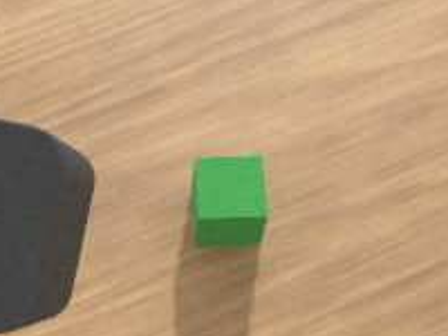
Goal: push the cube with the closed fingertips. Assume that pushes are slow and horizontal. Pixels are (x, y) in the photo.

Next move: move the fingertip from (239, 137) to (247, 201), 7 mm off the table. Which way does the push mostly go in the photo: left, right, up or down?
down

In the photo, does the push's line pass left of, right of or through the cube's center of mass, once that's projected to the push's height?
Right of it

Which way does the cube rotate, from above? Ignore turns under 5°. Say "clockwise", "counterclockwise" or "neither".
clockwise
